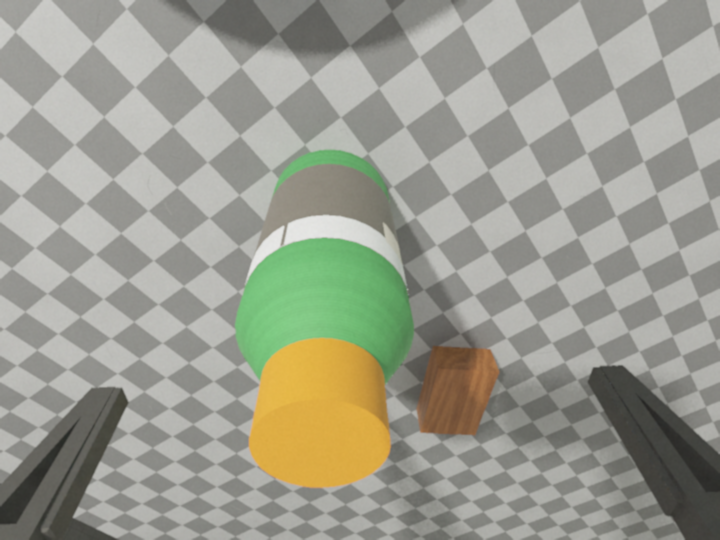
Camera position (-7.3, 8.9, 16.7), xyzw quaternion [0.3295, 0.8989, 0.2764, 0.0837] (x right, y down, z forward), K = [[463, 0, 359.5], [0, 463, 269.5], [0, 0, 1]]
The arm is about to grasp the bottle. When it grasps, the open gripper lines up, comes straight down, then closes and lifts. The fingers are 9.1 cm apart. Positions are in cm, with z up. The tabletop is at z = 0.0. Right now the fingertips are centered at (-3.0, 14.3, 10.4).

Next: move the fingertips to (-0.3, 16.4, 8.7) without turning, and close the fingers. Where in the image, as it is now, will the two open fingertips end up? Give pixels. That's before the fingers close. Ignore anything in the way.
(155, 434) and (497, 419)

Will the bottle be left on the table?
Yes.
